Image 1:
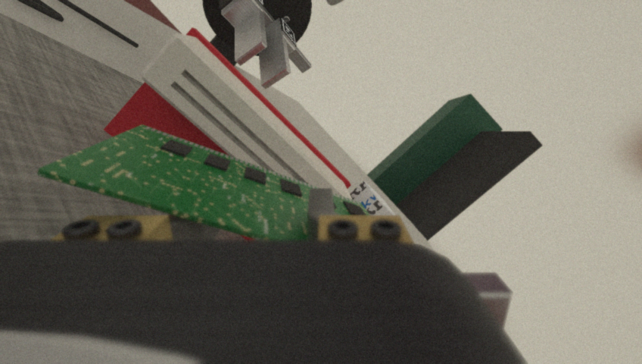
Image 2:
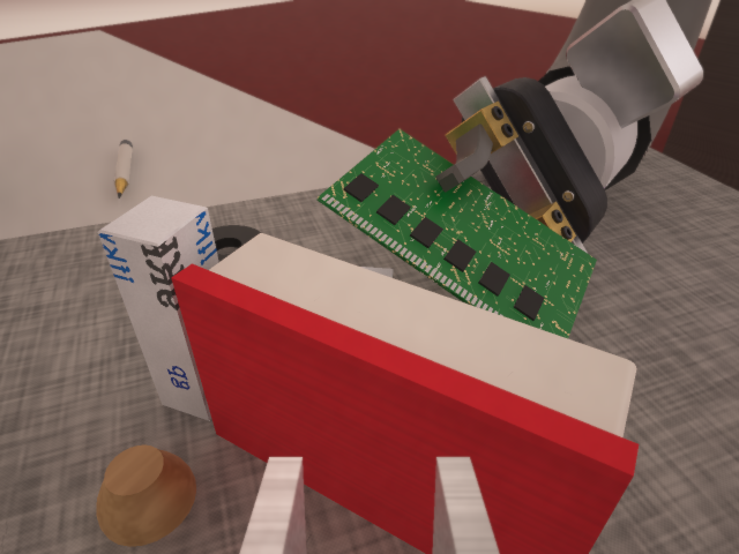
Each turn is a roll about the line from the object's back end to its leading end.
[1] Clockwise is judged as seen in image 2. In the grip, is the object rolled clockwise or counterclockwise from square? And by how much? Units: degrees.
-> 24 degrees counterclockwise

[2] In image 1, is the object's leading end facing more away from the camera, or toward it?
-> away
